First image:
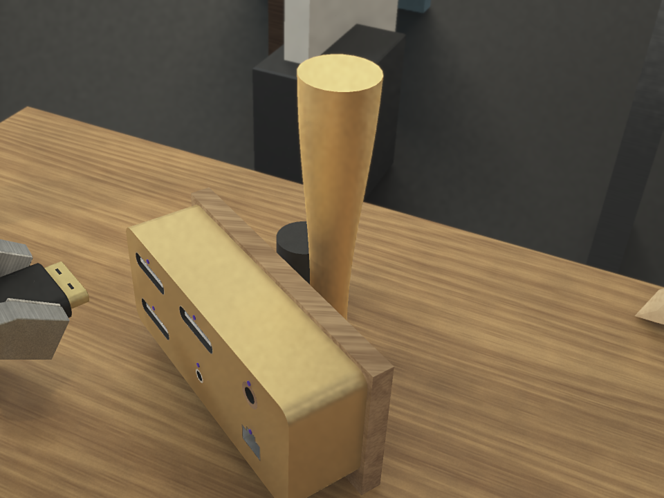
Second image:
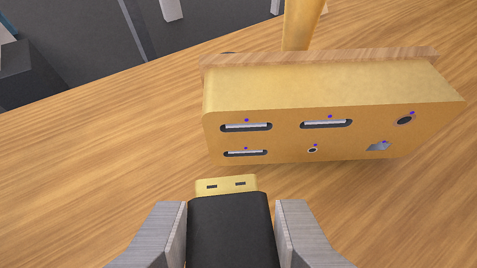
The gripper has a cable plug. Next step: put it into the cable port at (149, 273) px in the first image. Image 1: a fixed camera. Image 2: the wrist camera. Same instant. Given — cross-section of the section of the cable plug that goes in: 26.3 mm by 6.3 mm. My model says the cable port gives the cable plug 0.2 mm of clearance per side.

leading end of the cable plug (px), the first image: (75, 281)
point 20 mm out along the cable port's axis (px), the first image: (104, 289)
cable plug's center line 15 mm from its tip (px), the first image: (39, 295)
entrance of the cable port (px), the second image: (246, 127)
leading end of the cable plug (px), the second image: (226, 179)
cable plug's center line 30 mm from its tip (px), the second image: (232, 259)
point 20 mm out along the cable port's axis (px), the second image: (249, 162)
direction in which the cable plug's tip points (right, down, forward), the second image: [-0.11, -0.81, 0.58]
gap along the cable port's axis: 28.0 mm
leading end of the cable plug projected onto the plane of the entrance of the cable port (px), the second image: (225, 127)
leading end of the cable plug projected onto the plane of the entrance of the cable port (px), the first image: (138, 258)
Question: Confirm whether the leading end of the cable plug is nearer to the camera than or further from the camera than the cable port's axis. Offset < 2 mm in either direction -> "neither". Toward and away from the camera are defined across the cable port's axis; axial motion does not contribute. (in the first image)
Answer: further
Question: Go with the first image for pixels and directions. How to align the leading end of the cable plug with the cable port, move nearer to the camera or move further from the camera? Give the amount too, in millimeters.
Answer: nearer, 7.7 mm
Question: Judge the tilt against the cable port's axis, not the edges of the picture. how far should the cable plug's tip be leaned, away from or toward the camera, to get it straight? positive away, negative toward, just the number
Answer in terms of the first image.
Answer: -3°
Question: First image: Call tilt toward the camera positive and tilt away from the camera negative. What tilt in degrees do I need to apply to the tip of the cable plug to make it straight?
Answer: +3°
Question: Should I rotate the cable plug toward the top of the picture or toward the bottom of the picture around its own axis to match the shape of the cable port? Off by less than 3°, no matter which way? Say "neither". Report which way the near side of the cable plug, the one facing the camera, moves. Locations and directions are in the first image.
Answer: neither
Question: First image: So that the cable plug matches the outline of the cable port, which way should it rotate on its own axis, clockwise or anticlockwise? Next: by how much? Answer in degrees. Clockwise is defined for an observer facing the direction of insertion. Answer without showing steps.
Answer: 0°
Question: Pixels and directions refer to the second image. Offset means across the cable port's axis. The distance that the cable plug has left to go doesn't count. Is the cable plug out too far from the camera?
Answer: No
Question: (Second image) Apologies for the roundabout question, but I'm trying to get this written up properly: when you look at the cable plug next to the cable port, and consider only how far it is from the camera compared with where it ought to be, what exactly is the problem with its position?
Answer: It's too close to the camera
